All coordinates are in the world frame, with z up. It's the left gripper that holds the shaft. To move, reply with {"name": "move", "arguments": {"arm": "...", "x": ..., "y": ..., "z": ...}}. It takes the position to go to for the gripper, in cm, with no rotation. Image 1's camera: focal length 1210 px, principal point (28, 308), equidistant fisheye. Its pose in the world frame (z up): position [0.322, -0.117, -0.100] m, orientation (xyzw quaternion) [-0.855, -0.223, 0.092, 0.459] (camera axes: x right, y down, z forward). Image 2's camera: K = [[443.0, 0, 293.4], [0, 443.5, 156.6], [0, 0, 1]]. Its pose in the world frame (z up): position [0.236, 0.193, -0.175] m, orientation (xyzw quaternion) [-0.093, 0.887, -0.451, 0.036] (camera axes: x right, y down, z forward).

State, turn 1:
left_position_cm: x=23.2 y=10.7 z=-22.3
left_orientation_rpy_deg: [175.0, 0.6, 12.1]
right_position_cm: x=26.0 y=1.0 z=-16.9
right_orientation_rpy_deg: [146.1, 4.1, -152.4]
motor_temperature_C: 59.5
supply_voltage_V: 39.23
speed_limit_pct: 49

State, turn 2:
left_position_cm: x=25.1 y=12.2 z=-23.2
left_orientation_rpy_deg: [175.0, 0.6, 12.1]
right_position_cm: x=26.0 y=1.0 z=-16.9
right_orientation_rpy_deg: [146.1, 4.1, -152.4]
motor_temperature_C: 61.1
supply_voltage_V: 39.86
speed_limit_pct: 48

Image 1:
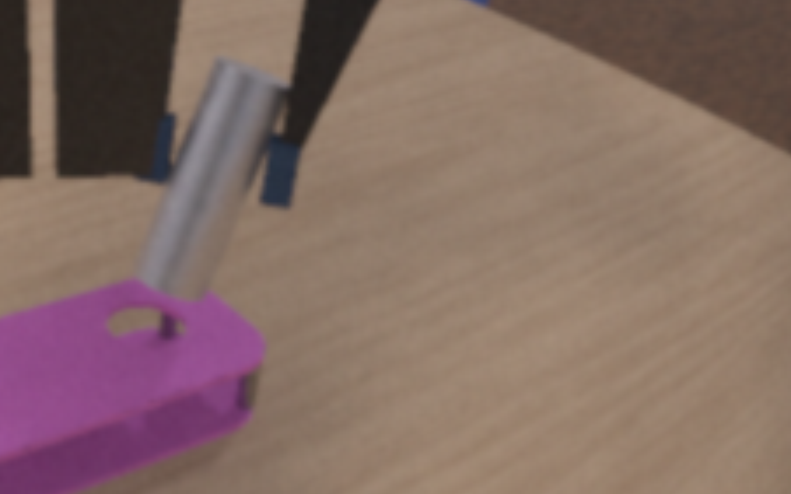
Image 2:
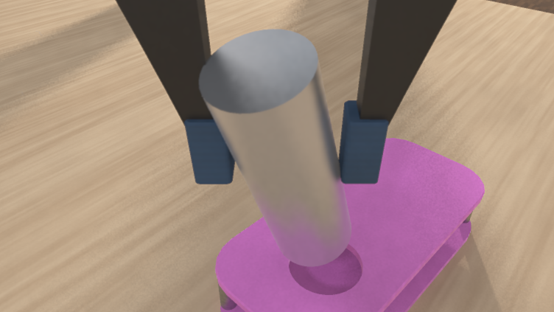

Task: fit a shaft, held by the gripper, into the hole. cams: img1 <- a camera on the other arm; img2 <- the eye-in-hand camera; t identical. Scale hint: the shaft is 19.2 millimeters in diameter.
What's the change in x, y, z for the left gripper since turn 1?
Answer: x=1.9 y=1.5 z=-0.9
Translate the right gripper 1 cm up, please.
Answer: {"name": "move", "arguments": {"arm": "right", "x": 26.0, "y": 1.0, "z": -15.9}}
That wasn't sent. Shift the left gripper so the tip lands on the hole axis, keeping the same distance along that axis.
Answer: {"name": "move", "arguments": {"arm": "left", "x": 24.7, "y": 12.1, "z": -23.2}}
